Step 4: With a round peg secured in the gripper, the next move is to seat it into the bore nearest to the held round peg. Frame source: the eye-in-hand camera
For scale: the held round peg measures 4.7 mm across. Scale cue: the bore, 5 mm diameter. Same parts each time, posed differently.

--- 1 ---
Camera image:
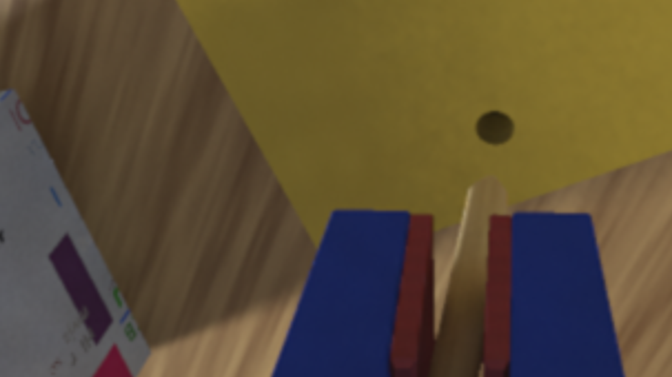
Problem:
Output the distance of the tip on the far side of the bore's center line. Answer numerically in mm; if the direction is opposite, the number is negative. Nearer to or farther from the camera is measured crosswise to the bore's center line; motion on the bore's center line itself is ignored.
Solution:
-0.1
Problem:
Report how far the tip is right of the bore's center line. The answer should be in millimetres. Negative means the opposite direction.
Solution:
0.0
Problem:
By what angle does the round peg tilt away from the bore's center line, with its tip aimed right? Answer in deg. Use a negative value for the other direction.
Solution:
4
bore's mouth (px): [495, 128]

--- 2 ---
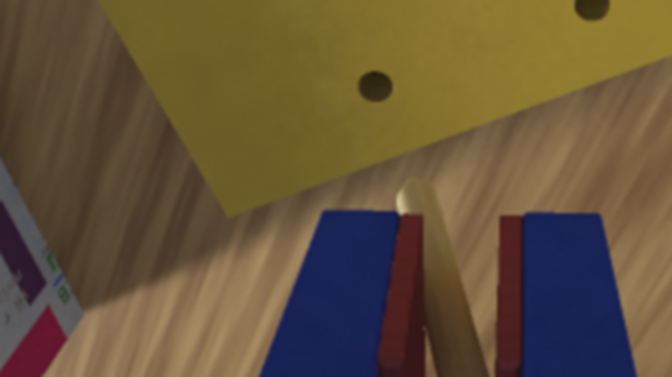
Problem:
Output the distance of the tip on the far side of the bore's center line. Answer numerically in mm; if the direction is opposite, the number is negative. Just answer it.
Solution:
-4.6
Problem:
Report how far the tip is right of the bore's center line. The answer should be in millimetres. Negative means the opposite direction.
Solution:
7.2
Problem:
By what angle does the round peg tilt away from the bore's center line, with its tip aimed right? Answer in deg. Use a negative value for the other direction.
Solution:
-14
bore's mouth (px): [375, 86]

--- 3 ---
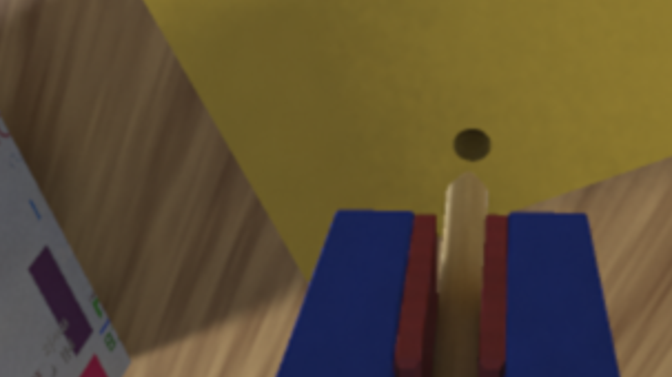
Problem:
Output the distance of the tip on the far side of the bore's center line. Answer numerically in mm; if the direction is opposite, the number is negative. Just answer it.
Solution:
-4.0
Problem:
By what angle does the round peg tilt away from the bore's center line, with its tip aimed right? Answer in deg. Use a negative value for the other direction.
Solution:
-1
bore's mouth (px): [472, 145]

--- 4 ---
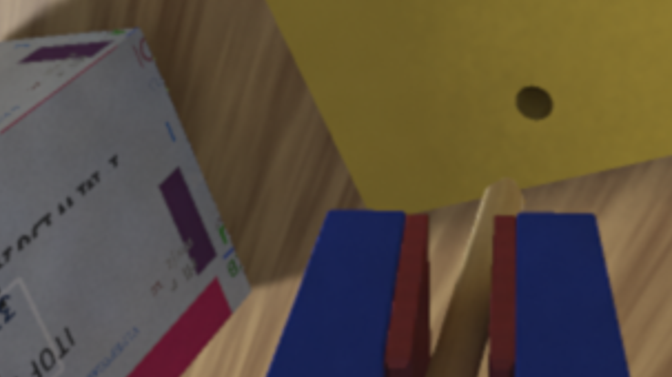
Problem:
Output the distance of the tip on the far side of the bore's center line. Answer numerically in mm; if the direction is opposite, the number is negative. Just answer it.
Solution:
3.0
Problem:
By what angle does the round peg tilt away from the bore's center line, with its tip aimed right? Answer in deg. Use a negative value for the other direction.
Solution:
-3
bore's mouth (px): [534, 103]

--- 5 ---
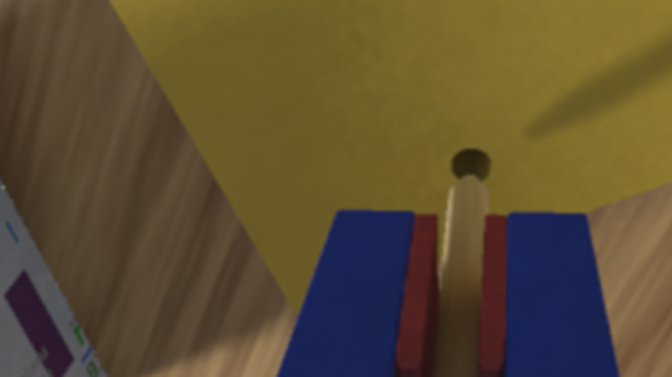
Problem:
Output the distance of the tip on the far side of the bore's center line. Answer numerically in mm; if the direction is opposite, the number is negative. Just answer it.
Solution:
0.0
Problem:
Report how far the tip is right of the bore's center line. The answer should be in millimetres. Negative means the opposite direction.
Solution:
0.0
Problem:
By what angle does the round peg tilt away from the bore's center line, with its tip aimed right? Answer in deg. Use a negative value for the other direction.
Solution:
0
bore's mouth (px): [471, 165]

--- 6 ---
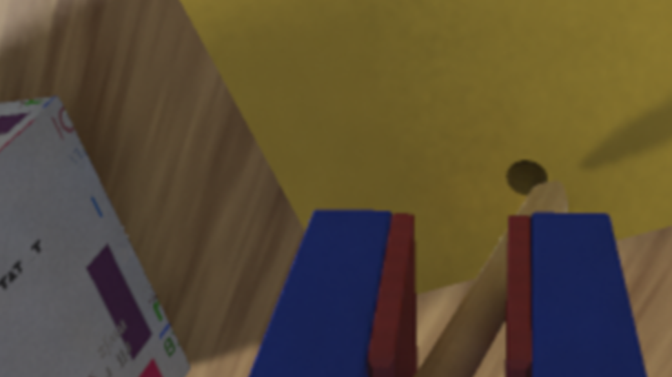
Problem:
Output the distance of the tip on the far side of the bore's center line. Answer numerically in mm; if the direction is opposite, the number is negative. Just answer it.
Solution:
-0.7
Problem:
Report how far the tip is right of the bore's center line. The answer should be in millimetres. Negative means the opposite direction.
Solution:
3.7
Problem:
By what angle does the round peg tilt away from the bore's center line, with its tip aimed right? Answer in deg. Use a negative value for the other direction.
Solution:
15
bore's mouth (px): [527, 178]

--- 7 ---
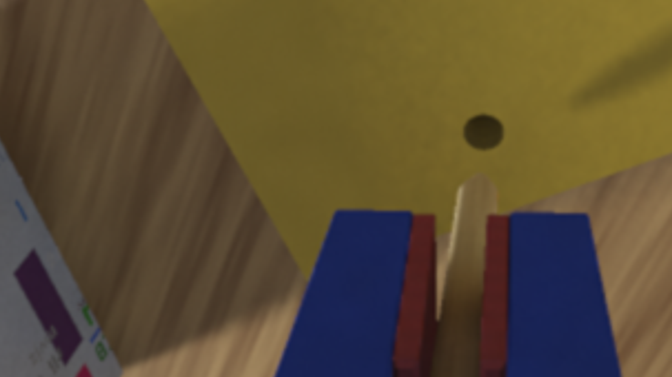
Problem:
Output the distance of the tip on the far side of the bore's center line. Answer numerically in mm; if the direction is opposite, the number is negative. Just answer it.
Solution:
3.3
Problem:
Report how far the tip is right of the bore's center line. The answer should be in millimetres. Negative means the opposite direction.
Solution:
-0.1
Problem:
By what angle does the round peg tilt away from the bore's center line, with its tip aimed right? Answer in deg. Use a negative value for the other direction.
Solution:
2
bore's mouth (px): [483, 132]

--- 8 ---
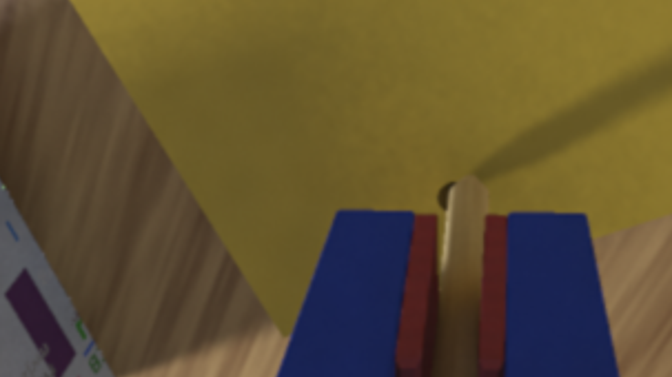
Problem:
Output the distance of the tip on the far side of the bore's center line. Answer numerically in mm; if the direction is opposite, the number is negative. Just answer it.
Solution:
-2.9
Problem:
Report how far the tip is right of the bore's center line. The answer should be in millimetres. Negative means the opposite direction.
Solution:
1.2
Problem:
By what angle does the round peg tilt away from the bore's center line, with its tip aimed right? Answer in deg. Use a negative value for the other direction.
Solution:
-1
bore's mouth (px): [458, 198]
